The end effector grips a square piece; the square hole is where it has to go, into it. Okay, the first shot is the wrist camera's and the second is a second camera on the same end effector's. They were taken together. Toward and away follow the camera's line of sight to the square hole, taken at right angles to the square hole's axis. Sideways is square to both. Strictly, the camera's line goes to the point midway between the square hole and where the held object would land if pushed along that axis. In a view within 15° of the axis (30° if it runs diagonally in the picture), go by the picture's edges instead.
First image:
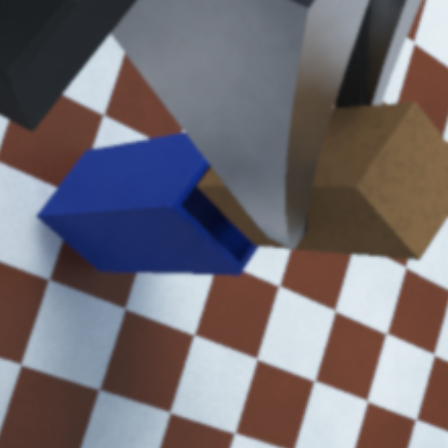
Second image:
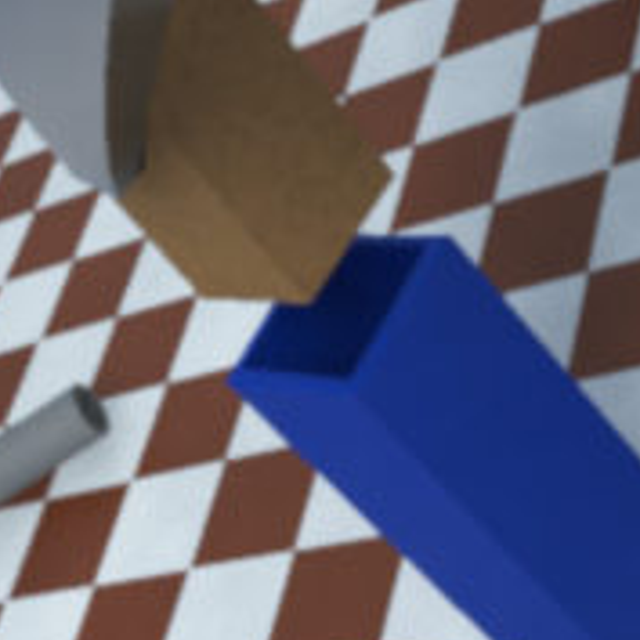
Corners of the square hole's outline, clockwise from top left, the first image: (228, 137), (284, 196), (240, 263), (180, 205)
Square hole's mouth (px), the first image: (234, 201)
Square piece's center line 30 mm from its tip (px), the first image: (372, 182)
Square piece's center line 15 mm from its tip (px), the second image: (193, 115)
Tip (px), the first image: (252, 182)
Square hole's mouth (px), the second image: (332, 307)

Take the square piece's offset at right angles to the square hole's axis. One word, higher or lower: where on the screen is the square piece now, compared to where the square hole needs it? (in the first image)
higher

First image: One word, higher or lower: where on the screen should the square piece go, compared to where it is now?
lower

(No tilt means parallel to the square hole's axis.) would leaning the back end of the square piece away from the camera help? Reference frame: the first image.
yes

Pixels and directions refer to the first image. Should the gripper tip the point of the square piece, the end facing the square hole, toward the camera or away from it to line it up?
Toward the camera
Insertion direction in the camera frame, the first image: [-0.62, -0.08, 0.78]

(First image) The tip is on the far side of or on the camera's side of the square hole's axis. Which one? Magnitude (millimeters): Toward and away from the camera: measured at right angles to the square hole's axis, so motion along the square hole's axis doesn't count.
Camera's side, 2.8 mm

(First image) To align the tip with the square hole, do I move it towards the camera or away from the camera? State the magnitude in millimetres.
Away, 2.8 mm
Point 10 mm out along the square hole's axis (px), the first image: (269, 198)
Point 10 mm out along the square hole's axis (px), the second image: (266, 237)
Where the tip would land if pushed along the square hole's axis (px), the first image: (218, 185)

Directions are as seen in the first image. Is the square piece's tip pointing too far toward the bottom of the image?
No

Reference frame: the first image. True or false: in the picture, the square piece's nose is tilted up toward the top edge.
True
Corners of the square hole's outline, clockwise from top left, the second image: (316, 243), (427, 244), (349, 378), (240, 368)
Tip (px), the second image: (297, 238)
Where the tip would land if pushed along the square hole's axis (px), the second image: (362, 308)

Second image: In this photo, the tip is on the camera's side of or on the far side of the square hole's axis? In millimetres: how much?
Camera's side, 3.4 mm

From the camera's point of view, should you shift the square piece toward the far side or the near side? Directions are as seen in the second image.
The far side
